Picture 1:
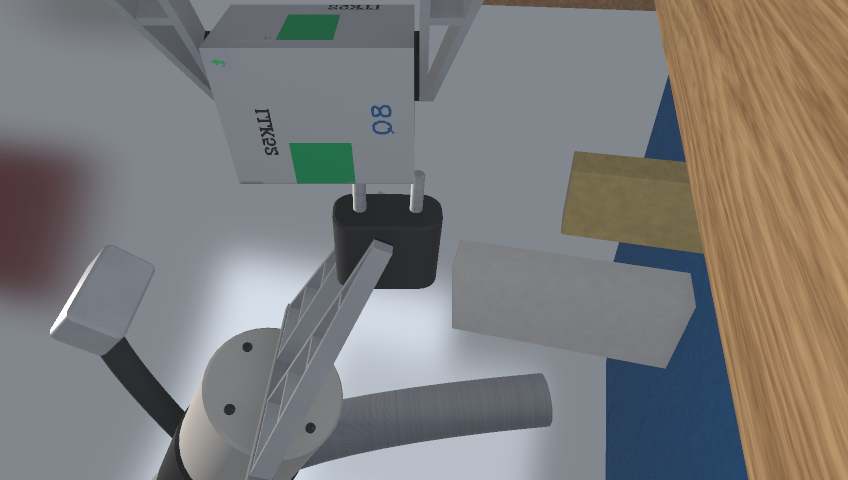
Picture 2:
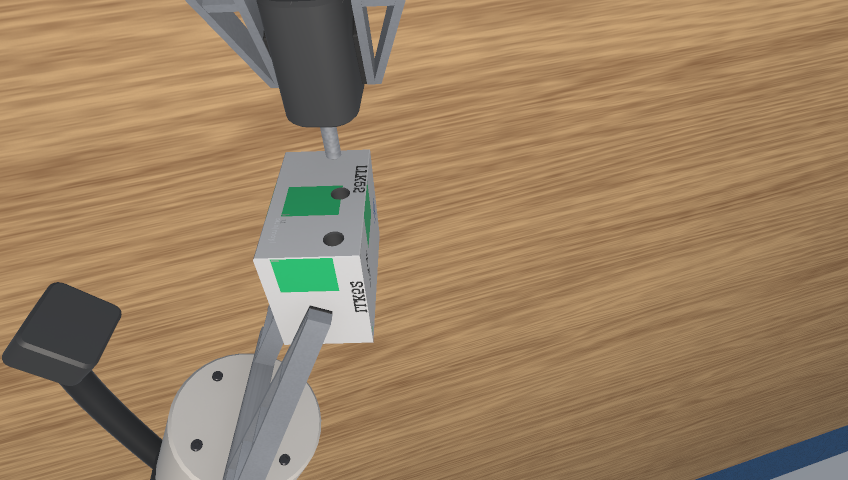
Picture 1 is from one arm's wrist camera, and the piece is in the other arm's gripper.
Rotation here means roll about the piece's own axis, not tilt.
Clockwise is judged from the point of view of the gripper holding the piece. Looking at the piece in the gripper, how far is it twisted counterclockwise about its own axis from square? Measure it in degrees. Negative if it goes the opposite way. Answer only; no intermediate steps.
-3
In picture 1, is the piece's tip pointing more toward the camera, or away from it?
toward
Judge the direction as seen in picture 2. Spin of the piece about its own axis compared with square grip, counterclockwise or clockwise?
clockwise
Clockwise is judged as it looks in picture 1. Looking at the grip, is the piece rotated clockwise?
no
